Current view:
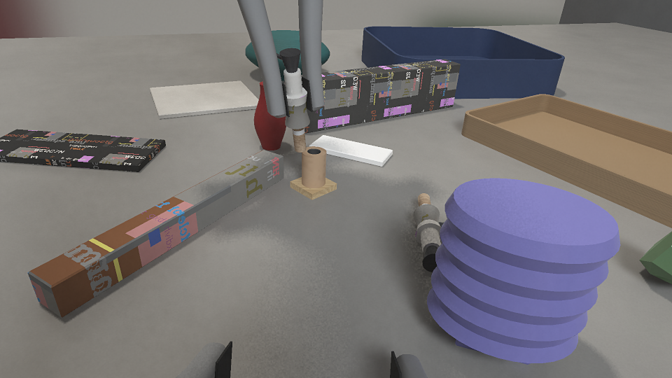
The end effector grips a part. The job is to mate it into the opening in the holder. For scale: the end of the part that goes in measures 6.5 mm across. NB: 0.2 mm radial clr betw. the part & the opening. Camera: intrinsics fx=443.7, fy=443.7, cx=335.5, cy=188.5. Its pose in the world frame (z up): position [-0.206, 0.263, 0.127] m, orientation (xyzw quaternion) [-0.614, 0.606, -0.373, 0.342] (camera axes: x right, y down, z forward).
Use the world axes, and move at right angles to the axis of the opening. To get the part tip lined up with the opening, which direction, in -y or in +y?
-y
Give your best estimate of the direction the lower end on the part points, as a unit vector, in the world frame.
[0.19, -0.08, -0.98]
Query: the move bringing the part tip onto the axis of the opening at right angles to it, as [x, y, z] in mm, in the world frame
[-0.5, -7.7, 0.0]
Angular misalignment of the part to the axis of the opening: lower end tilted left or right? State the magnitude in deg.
5° right
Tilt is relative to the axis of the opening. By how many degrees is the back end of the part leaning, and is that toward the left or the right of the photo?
5°, toward the left.
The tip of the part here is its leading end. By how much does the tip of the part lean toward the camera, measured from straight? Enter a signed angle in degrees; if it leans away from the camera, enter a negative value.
-11°
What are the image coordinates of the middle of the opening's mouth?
(314, 151)
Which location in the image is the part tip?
(300, 149)
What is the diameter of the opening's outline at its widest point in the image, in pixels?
12
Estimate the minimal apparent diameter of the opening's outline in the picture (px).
5
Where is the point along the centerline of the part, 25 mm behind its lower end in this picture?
(296, 110)
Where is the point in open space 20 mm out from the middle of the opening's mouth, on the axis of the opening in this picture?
(314, 117)
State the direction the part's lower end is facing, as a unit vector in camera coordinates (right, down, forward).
[0.04, 0.77, 0.64]
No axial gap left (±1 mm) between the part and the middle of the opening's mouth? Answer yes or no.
Yes
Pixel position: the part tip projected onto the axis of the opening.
(314, 150)
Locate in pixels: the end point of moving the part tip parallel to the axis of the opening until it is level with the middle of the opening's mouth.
(300, 150)
